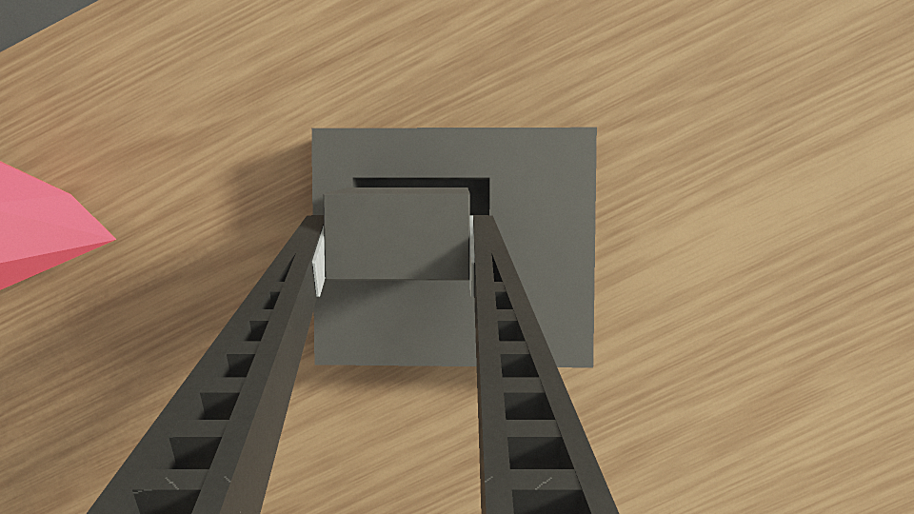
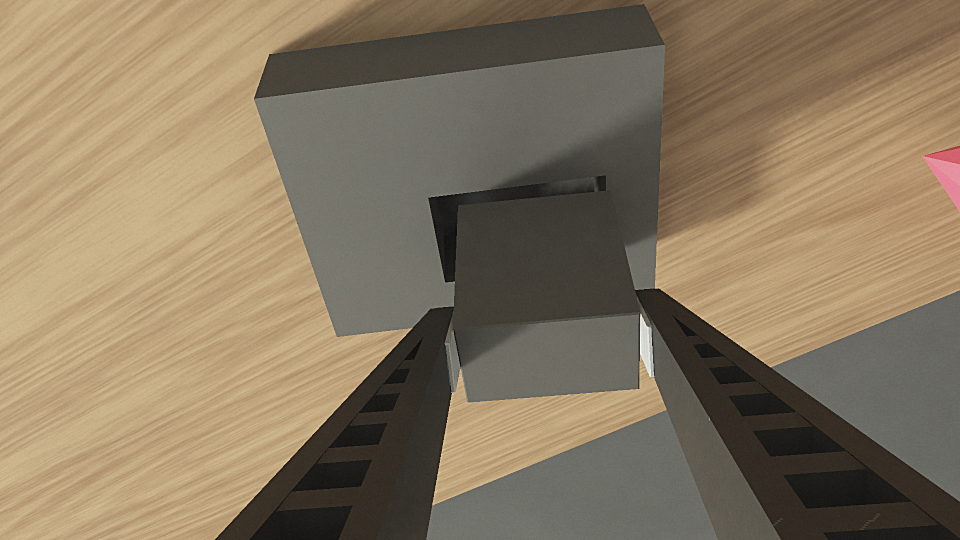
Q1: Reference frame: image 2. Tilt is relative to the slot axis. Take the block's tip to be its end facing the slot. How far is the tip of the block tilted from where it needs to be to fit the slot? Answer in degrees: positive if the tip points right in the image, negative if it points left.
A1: +2.4°

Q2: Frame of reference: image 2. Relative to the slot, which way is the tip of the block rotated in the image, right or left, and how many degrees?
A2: Right, 2.4 degrees

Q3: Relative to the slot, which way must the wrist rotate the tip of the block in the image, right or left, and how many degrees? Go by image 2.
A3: Left, 2.4 degrees

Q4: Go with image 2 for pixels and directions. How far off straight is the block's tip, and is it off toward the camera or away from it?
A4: 3.2°, away from the camera

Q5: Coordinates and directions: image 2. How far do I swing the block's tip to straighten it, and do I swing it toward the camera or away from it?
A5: 3.2°, toward the camera

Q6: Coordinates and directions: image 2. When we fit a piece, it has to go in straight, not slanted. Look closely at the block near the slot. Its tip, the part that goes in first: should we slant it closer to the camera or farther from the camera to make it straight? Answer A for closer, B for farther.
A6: A

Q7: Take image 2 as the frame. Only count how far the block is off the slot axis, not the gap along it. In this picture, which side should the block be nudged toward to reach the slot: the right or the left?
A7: It should be nudged toward the left.

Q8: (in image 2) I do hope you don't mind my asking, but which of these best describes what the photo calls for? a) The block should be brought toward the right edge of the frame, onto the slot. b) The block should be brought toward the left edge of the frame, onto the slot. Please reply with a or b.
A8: b
